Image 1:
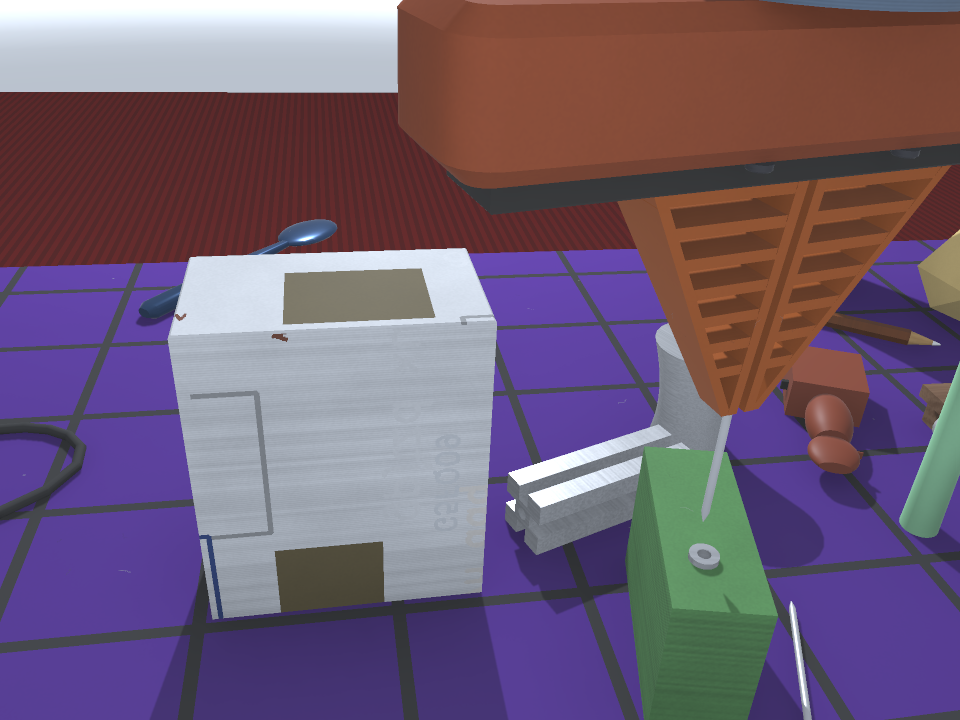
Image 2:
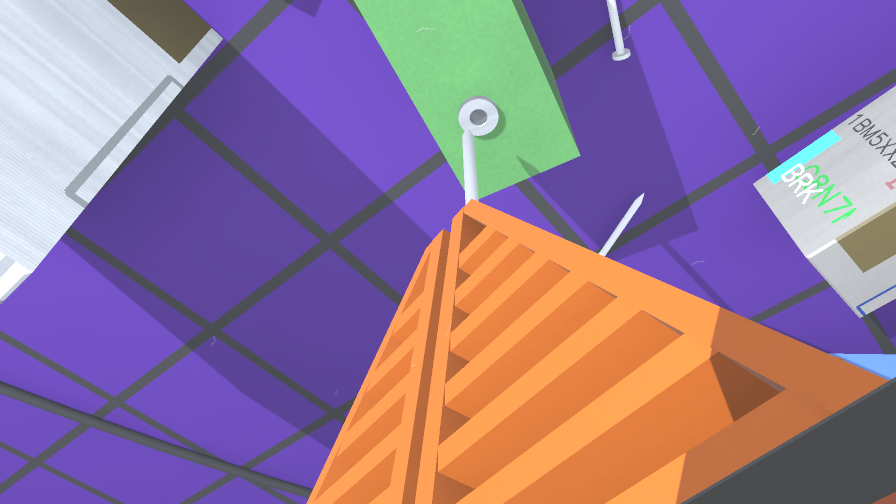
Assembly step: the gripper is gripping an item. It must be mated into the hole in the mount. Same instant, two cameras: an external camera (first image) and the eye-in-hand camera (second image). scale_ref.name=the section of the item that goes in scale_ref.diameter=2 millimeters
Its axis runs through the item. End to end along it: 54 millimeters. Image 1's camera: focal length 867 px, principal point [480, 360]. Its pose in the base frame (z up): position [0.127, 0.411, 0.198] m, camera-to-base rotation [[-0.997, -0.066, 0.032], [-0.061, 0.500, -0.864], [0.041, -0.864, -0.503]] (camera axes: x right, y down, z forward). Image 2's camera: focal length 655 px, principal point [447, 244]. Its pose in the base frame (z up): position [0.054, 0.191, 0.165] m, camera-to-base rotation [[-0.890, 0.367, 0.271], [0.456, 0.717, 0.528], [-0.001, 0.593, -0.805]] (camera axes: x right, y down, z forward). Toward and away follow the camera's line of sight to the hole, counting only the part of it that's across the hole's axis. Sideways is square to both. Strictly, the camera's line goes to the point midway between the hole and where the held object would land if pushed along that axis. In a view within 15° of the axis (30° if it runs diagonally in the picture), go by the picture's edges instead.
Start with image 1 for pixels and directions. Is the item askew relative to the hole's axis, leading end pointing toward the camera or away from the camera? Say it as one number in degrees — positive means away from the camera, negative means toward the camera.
0
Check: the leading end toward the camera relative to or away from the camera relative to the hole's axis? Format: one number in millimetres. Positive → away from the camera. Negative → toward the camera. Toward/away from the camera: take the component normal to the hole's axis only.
2.1
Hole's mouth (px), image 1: [704, 553]
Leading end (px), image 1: [703, 521]
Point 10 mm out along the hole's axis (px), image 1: [711, 523]
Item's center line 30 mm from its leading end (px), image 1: [726, 421]
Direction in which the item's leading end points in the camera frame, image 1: [-0.05, 0.86, 0.50]
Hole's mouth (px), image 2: [478, 117]
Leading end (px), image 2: [467, 129]
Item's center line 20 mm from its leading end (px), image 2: [471, 185]
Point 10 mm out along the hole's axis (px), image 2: [480, 141]
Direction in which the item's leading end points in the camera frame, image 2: [0.00, -0.59, 0.81]
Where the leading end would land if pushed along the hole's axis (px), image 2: [466, 109]
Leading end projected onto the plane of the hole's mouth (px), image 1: [697, 546]
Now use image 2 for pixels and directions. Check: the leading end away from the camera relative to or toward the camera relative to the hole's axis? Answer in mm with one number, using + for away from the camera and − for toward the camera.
-1.9
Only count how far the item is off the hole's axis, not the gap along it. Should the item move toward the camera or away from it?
away
